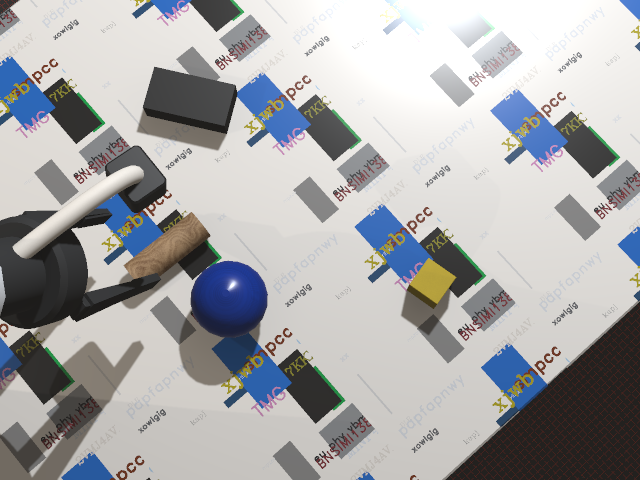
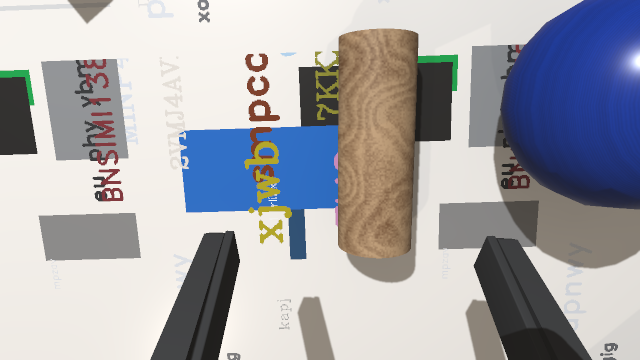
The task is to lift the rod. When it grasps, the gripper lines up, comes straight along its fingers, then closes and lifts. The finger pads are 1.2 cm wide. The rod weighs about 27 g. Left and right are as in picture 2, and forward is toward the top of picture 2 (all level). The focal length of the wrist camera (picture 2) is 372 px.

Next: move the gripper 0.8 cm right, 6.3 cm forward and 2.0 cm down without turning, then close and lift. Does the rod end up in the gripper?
No.

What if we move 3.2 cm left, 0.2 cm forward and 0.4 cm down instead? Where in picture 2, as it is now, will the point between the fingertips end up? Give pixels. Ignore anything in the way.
[238, 235]
